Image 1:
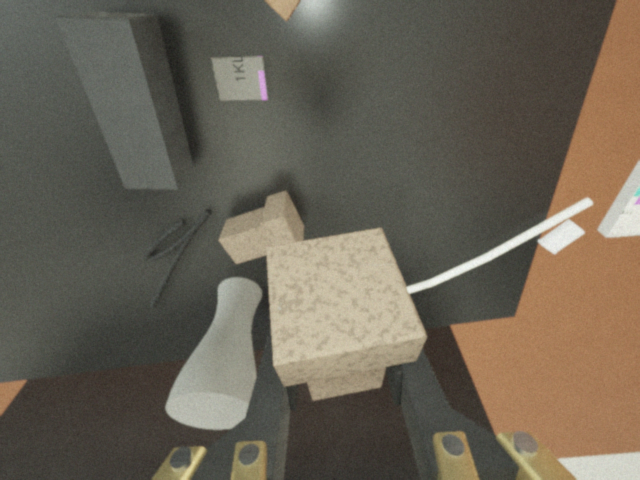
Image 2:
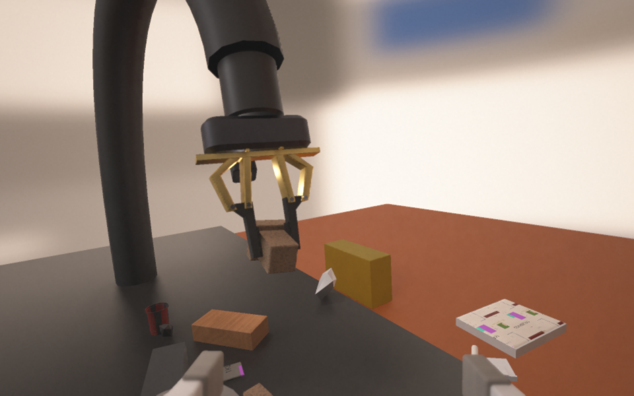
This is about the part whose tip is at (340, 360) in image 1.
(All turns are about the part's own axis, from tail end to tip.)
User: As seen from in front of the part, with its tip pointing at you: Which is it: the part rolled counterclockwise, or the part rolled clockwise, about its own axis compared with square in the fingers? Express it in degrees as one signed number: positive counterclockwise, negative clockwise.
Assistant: -8
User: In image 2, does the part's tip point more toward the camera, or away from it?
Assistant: Toward
